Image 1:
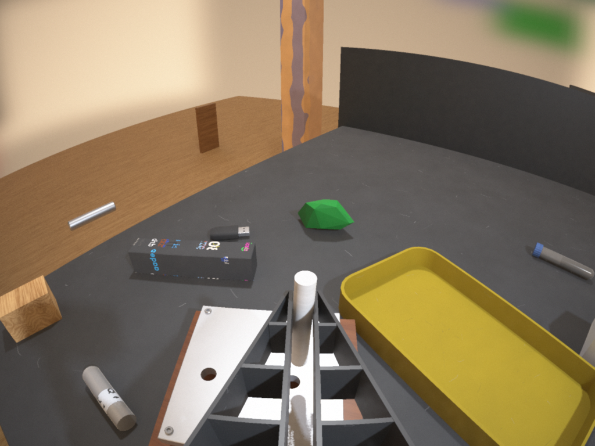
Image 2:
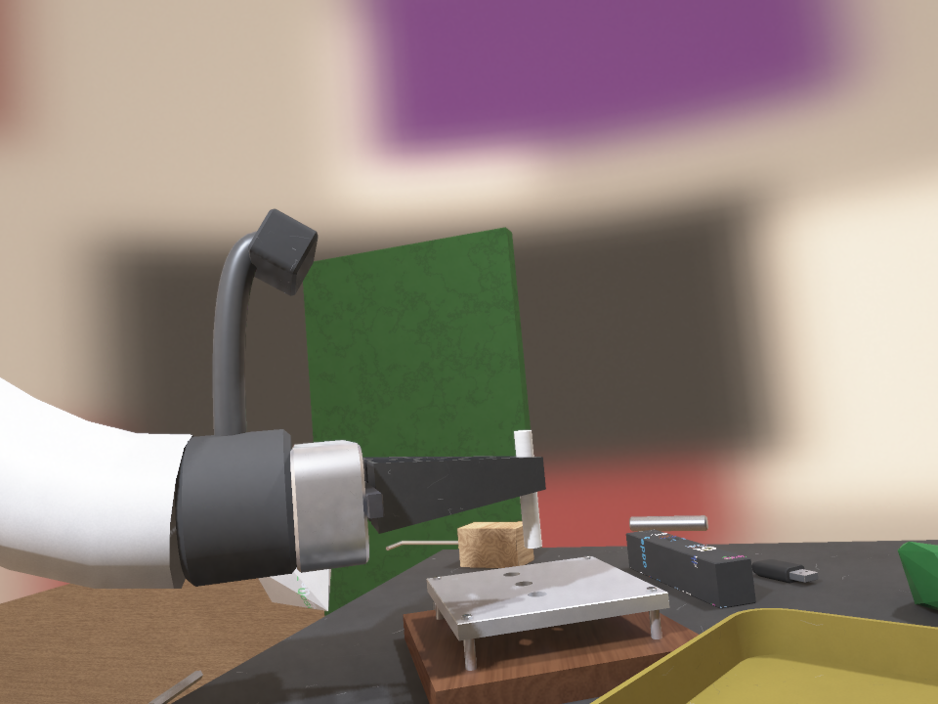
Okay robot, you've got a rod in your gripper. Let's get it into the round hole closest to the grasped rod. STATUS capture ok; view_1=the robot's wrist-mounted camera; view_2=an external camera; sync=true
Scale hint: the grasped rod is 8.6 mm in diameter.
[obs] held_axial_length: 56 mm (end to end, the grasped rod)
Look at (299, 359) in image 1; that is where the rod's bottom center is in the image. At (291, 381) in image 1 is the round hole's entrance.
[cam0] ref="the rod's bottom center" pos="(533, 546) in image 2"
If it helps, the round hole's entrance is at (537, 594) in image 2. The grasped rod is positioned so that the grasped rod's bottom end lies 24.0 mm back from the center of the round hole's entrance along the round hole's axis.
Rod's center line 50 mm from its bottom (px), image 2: (523, 443)
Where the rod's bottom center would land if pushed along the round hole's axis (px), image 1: (298, 383)
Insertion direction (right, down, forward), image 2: [0.09, 0.99, -0.09]
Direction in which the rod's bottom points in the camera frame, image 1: [-0.04, 0.84, 0.53]
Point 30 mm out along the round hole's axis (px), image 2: (531, 532)
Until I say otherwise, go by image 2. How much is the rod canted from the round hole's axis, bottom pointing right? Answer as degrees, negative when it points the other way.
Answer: 0
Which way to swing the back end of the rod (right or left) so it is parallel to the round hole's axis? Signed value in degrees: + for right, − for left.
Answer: 0
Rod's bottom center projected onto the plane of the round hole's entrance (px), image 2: (537, 596)
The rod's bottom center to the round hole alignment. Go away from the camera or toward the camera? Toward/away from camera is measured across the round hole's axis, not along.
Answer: Away
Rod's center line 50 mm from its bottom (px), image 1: (304, 289)
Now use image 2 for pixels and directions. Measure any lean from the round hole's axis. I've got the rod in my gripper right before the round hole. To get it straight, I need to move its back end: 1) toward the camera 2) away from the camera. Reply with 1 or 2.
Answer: 2
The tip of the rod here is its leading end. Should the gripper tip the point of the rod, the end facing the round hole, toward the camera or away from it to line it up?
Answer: Toward the camera
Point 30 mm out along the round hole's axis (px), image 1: (291, 351)
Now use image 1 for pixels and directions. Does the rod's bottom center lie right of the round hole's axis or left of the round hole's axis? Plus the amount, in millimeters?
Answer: Right, 3.9 mm
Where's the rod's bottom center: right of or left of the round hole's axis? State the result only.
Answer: Right
